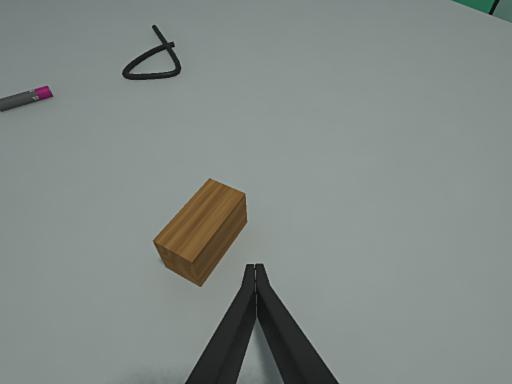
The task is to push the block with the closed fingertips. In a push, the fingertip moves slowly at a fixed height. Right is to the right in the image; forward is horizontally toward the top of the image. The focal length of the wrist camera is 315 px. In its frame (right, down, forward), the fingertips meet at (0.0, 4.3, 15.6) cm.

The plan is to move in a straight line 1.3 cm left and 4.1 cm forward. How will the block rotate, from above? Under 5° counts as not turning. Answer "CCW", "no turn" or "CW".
CCW

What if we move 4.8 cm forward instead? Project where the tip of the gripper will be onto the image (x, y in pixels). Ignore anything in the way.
(255, 204)
